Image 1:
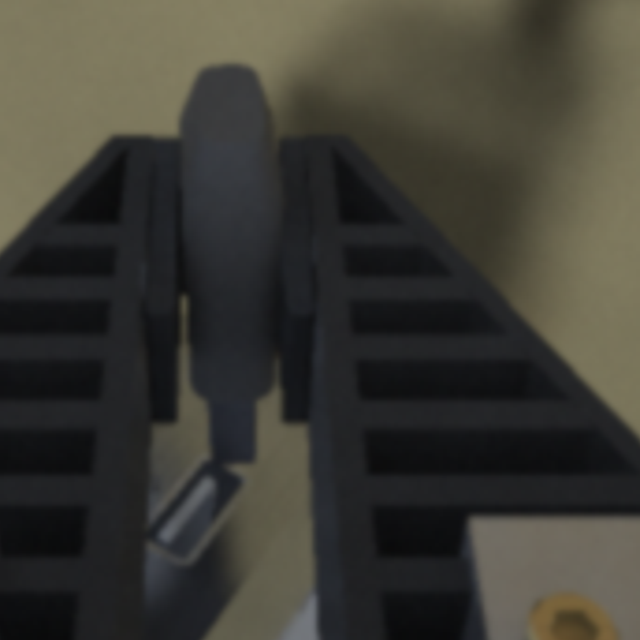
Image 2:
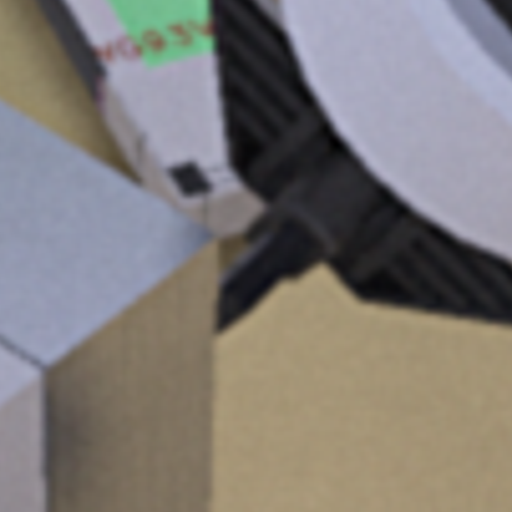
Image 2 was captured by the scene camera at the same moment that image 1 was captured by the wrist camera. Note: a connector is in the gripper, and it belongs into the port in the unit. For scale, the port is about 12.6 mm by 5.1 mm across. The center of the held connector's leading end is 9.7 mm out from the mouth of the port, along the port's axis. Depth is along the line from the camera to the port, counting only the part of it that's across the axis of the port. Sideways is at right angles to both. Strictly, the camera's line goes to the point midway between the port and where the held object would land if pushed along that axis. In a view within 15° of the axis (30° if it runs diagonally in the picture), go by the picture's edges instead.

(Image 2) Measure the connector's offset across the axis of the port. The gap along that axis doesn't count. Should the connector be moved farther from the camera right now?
No

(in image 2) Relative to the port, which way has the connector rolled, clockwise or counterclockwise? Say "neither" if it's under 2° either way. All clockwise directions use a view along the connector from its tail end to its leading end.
counterclockwise

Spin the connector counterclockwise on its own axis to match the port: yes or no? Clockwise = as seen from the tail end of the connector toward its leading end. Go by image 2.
no

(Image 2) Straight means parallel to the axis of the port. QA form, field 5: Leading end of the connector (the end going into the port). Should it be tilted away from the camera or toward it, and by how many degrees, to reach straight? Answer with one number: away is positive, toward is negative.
-6°

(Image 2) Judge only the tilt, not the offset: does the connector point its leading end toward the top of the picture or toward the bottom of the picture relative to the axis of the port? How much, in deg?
down, 6°

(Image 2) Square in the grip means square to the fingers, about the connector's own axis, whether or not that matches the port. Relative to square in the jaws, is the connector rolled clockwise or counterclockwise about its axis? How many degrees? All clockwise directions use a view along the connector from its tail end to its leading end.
counterclockwise, 3°
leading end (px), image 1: [229, 416]
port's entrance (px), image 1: [195, 507]
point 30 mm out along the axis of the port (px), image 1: [222, 287]
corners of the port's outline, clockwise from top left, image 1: [206, 458], [247, 479], [184, 561], [141, 537]
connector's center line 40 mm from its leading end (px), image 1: [229, 112]
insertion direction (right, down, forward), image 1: [-0.10, 0.82, 0.57]
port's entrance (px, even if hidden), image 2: [153, 329]
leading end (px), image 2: [215, 313]
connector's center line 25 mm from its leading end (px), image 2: [359, 171]
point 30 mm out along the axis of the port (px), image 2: [336, 187]
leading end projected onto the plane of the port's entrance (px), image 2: [155, 361]
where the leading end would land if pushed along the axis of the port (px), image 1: [220, 480]
